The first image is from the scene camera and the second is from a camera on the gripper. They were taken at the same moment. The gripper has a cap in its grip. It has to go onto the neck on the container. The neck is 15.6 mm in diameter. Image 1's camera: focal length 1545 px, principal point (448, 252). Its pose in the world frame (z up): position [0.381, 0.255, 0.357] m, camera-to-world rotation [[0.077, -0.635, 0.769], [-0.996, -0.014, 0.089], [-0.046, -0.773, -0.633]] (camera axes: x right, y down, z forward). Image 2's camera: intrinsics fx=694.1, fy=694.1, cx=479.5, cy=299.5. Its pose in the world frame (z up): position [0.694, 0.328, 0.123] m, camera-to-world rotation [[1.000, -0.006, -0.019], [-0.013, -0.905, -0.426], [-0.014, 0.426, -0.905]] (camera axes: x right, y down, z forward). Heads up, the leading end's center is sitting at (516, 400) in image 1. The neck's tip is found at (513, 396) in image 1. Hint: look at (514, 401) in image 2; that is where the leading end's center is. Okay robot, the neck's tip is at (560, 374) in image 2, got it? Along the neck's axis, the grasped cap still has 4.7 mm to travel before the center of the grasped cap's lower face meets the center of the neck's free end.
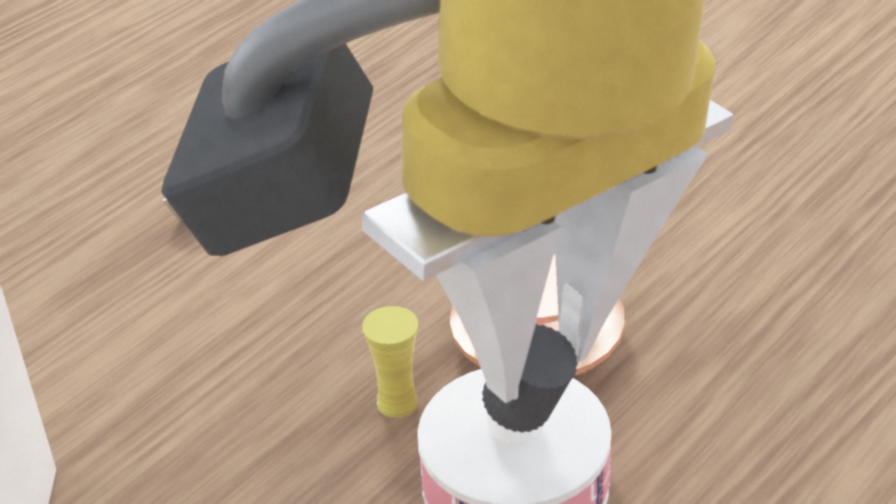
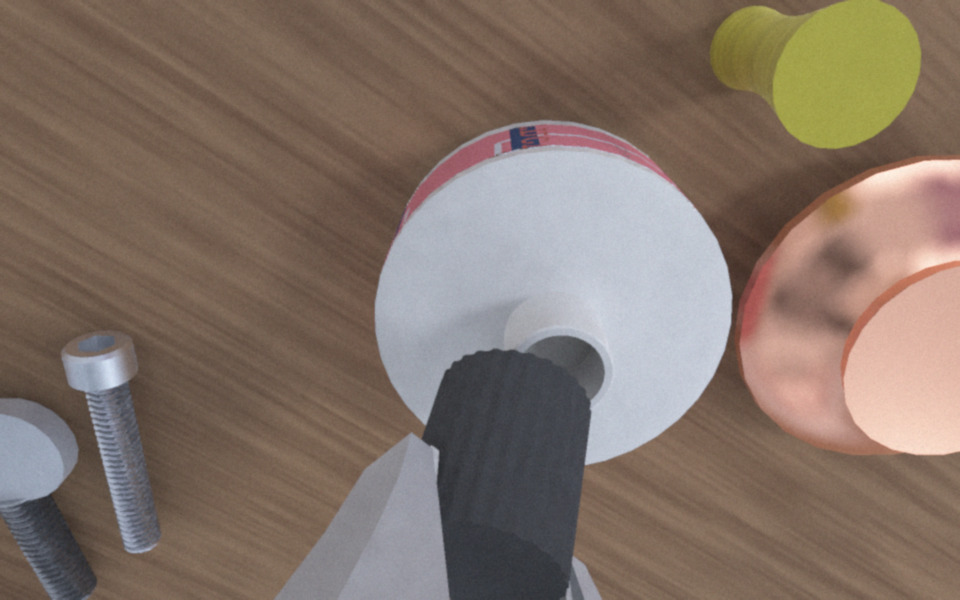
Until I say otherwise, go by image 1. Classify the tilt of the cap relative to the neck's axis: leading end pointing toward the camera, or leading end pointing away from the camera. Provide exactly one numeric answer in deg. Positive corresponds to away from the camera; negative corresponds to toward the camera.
14

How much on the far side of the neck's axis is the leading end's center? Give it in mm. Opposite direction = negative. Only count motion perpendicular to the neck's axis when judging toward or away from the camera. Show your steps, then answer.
Image 1: leading end at (516, 400), neck at (513, 396)
Image 2: leading end at (514, 401), neck at (560, 374)
Let g be the gap along the axis, d the offset away from image 1's camera, and s the offset to the right in image 1
s ≈ 1.0 mm
In image 1 it looks -1.4 mm out along the axis: 0.71 g + 0.7 d = -1.4
In image 2 it looks -6.8 mm across the axis (right is positive): 0.99 d - 0.12 s = -6.8
Solving: g = 4.7 mm, d = -6.7 mm
=> -6.7

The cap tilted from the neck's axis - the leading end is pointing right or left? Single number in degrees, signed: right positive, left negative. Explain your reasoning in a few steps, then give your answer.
Leading end at (516, 400)
20 mm back along its center line: (536, 364)
If it were straight, that would be at (515, 349)
The difference has a component of 21.0 px right
At about 3.6 px/mm, that's 21.0 / 3.6 = 5.8 mm
Its tail end leans asin(5.8 / 20) = 17° that way, so its leading end points left
=> -17

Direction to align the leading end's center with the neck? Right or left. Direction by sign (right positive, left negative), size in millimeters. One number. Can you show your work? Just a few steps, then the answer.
Leading end at (516, 400), neck at (513, 396)
Gap along the axis ≈ 4.7 mm
Pushed straight on, it lands at (517, 412)
Its miss has a component of 3.5 px right
Scale that way ≈ 3.44 px/mm
Offset = 3.5 / 3.44 = 1.0 mm
=> -1.0
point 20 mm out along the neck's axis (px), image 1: (511, 345)
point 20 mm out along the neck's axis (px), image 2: (575, 464)
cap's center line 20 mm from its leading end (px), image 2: (483, 533)
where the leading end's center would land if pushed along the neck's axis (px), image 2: (513, 383)
